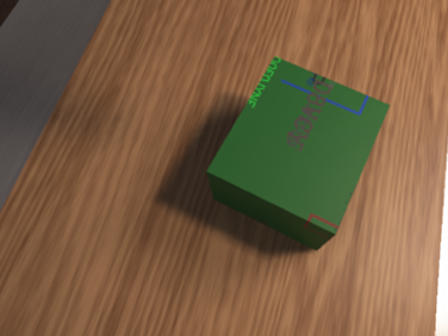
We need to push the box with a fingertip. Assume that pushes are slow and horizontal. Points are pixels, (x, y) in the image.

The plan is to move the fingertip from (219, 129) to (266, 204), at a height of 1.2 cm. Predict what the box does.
It slides, and turns counterclockwise by about 35° (seen from above).
